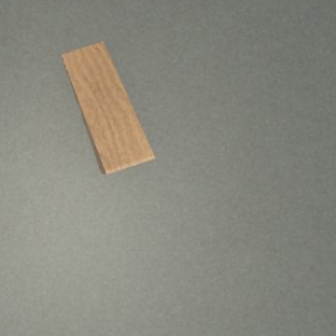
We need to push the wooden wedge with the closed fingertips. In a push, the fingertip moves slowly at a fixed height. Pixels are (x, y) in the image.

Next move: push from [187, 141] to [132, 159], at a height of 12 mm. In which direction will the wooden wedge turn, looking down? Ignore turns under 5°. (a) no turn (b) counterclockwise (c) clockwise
c
